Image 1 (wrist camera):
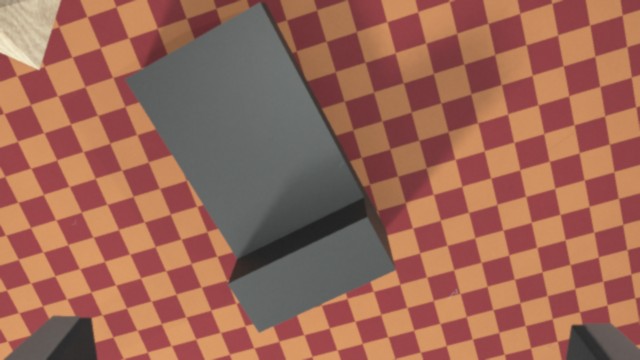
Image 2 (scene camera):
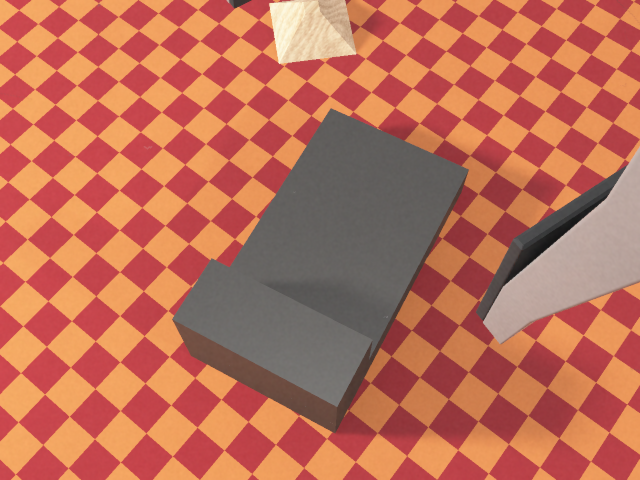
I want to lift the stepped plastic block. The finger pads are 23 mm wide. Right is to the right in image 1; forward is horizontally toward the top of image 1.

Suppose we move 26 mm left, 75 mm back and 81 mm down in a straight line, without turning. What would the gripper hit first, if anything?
Nothing
